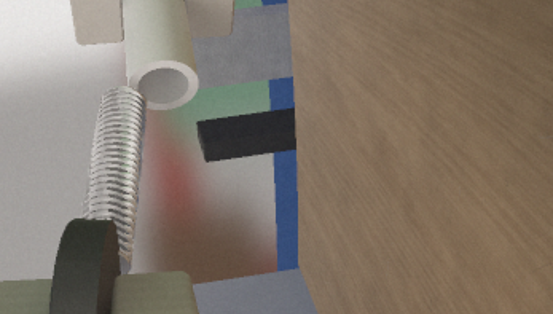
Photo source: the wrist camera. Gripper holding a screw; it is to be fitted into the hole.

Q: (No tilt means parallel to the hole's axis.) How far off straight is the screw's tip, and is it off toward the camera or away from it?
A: 7°, away from the camera

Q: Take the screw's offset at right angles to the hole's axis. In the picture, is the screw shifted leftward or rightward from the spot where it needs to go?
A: It's shifted leftward.

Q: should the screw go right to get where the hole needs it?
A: yes

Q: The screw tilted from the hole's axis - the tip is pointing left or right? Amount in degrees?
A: Right, 7°

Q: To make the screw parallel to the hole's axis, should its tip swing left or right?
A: Left
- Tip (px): [124, 102]
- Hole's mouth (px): [163, 86]
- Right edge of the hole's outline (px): [188, 84]
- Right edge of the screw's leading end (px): [147, 102]
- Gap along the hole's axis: 3 mm
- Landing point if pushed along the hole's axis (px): [123, 91]
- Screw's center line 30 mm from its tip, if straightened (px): [132, 262]
